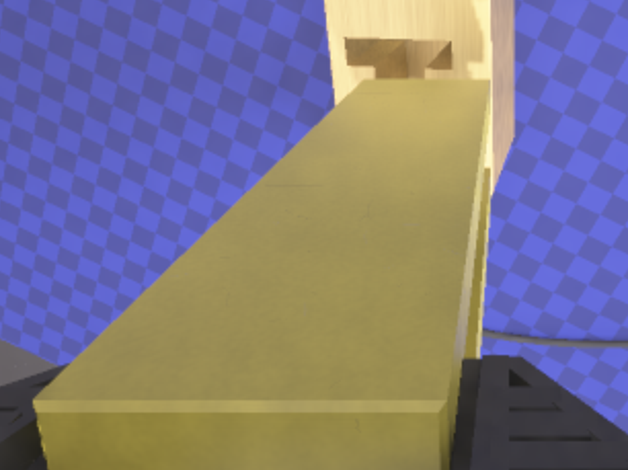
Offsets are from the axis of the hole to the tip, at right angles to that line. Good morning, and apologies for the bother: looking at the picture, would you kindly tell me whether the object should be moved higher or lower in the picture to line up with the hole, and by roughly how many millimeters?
Higher, by 2.7 mm
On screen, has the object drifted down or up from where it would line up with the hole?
Down
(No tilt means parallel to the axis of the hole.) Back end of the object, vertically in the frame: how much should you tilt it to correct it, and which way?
6°, down
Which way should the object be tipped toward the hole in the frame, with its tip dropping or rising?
rising
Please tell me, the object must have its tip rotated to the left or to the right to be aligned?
To the right.
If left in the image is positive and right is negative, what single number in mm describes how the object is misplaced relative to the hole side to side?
-15.8 mm
